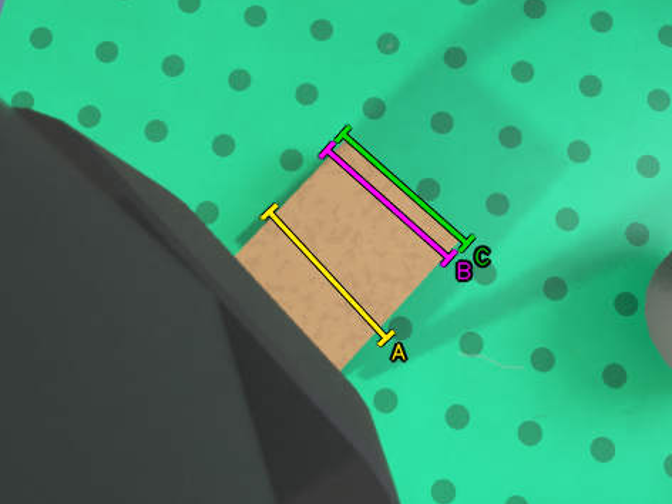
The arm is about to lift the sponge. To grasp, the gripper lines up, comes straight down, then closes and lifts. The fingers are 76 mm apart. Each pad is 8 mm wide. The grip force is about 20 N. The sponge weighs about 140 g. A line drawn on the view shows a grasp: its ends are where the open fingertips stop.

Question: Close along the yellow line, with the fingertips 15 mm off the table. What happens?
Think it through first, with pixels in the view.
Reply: Open fingertips: (269, 211) and (386, 338)
Way in: clear.
The fingers overlap it by 13 mm from their tips.
Width at the pads: 64 mm
Once gripped, the pads press on it head-on.
Weight: about 140 g
Center of mass: (324, 273), 1 mm horizontally from the middle of where it's gripped
The pads can hold that.
Answer: It's held firmly, and lifts cleanly.
